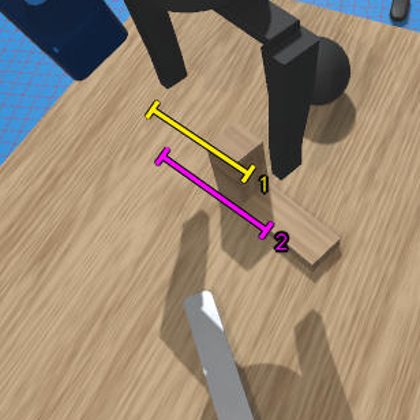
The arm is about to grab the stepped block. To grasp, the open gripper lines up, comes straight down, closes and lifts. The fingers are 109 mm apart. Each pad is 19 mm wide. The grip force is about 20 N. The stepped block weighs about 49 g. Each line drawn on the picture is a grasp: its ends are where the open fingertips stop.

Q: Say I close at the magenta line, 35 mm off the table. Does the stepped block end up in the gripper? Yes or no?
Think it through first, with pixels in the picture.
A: Open fingertips: (162, 156) and (266, 230)
Way in: clear.
Between the pads: nothing. They close 4 mm to the side of it.
Answer: No
